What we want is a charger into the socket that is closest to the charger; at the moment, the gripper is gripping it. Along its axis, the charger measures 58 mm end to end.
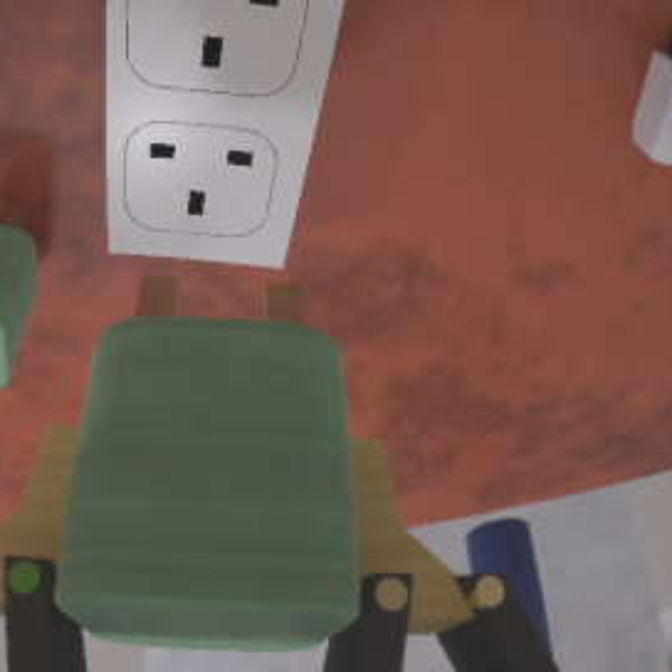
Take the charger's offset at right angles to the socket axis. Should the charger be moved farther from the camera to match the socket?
Yes

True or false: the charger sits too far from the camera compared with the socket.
False

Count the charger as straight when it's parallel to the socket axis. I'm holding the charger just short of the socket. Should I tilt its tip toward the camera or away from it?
Away from the camera.

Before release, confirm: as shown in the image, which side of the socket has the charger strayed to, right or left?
Right

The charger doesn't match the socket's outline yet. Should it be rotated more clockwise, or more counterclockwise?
It should be rotated more clockwise.

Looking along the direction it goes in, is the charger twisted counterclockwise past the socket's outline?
Yes.

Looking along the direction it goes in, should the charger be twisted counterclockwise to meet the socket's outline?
No.
